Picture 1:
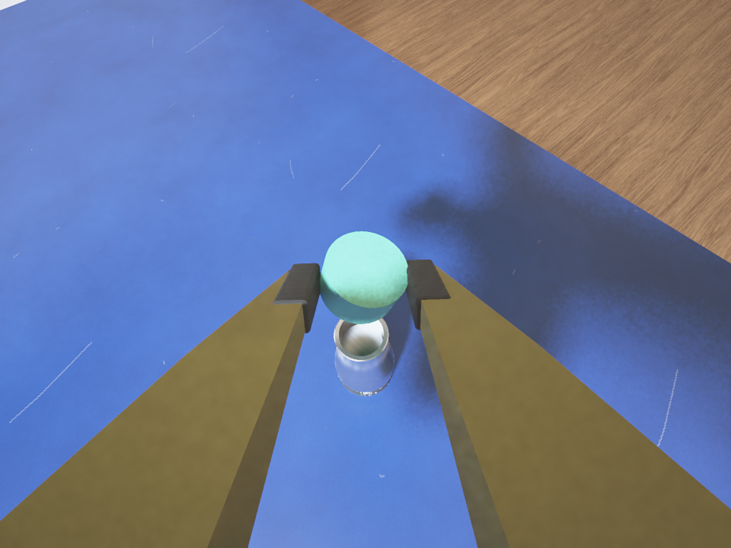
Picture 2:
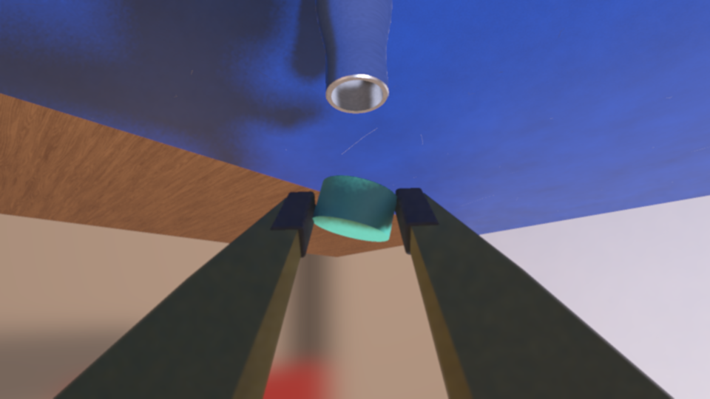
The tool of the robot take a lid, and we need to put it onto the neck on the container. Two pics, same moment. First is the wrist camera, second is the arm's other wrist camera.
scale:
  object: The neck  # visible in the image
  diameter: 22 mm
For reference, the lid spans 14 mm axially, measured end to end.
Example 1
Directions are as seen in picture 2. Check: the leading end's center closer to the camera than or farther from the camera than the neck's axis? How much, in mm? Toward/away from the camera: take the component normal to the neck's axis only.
4.8 mm farther

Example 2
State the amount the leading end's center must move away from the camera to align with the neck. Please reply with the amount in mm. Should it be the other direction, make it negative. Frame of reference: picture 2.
-4.8

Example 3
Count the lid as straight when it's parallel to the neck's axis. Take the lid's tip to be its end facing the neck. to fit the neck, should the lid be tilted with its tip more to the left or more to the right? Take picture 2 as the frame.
left

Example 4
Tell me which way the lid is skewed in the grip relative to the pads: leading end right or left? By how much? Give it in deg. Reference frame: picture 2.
15.0 degrees right

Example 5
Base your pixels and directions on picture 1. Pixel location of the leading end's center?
(357, 287)

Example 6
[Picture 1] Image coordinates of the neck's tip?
(361, 333)

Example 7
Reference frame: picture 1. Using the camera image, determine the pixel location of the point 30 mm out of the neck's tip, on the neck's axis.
(357, 304)

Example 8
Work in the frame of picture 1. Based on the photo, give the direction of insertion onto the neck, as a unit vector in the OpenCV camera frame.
[0.04, 0.47, 0.88]

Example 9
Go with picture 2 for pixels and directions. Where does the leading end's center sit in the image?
(359, 191)

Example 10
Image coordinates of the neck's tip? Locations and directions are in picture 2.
(357, 96)

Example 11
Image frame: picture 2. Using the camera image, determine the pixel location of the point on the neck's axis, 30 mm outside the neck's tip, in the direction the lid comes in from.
(360, 176)

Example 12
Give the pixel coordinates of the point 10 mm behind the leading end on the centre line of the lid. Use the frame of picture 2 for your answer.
(352, 219)

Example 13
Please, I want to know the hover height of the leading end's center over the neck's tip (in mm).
33.2

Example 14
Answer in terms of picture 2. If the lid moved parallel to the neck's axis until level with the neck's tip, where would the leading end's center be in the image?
(356, 104)

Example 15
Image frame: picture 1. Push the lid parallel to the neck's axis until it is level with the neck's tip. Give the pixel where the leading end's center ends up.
(361, 322)

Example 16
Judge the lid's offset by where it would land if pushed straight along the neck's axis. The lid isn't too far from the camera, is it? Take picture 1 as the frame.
Yes, it is.

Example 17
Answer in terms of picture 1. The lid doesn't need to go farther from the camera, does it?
No, it doesn't.

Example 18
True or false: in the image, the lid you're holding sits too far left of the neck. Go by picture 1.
False

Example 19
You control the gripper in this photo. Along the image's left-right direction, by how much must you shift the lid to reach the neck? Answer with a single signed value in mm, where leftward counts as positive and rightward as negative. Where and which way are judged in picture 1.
+0.8 mm
